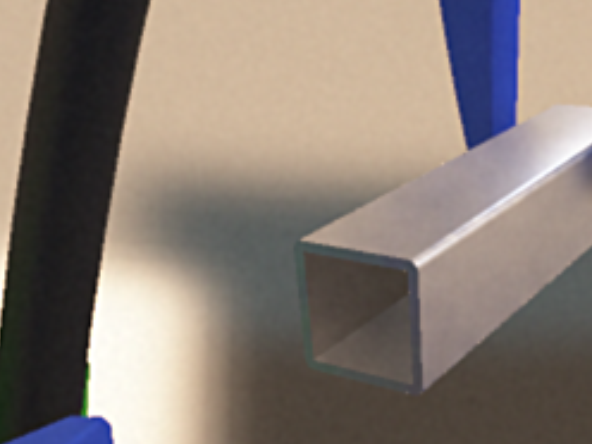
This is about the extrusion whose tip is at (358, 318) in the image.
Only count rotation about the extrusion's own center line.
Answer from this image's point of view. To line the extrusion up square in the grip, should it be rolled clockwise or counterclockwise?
counterclockwise

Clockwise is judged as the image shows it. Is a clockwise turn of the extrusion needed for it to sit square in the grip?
no
